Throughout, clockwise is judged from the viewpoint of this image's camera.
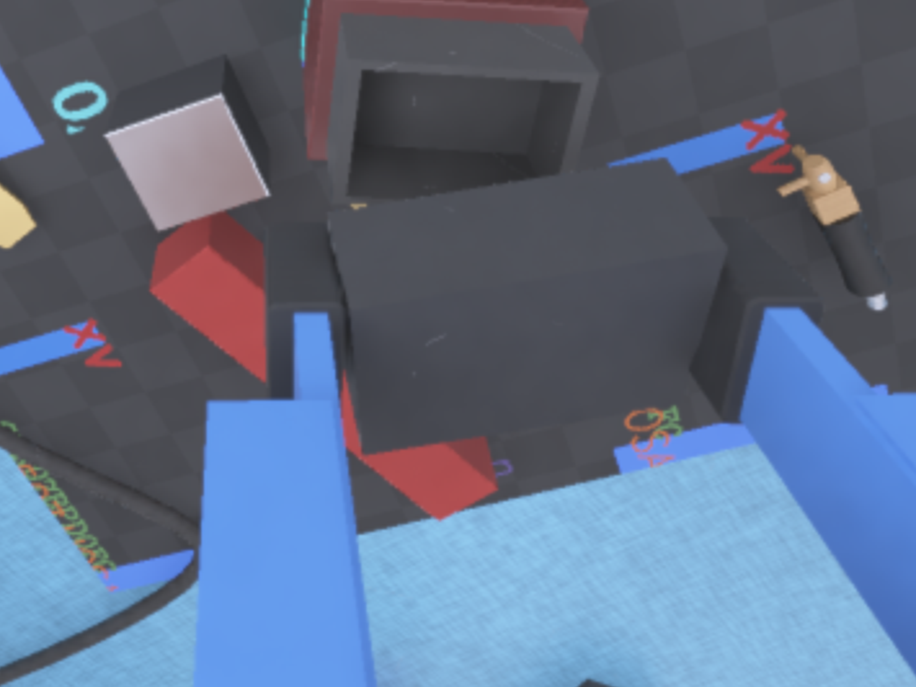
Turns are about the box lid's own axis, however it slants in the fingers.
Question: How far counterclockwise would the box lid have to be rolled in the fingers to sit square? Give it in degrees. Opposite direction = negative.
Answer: -6
